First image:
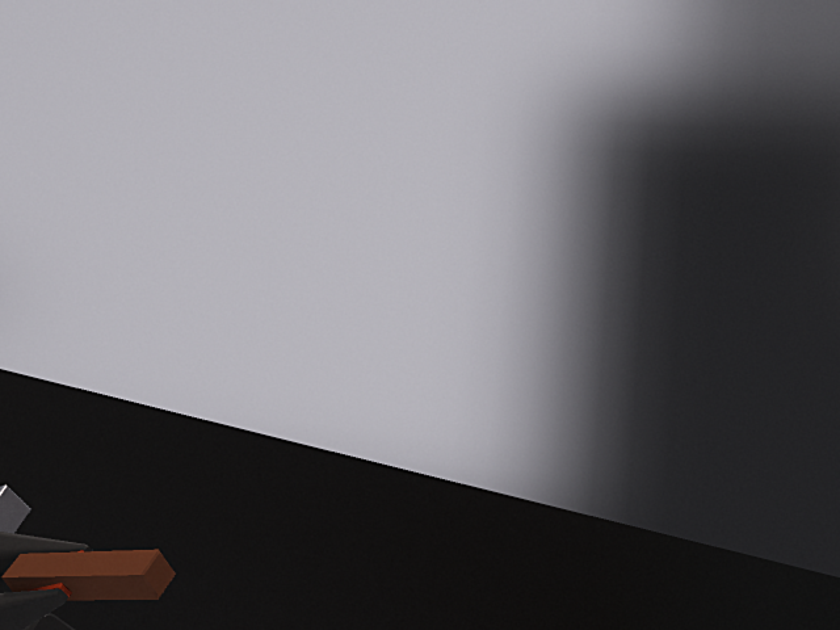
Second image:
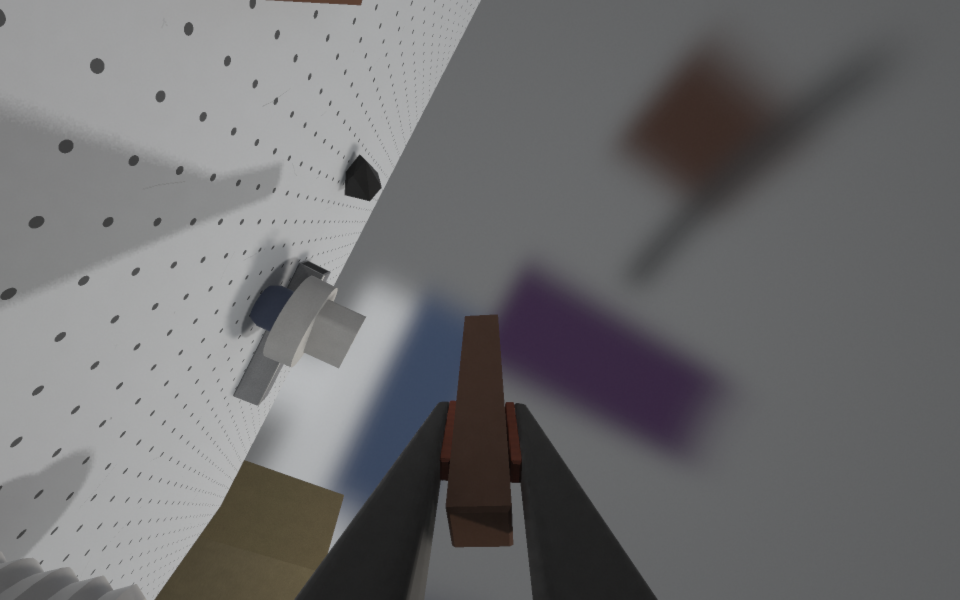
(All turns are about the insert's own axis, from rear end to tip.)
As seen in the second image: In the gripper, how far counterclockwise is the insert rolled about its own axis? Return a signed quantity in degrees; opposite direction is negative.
4
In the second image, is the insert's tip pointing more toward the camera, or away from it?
away
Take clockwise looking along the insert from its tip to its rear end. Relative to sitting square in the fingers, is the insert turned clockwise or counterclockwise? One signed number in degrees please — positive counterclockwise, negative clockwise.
-4
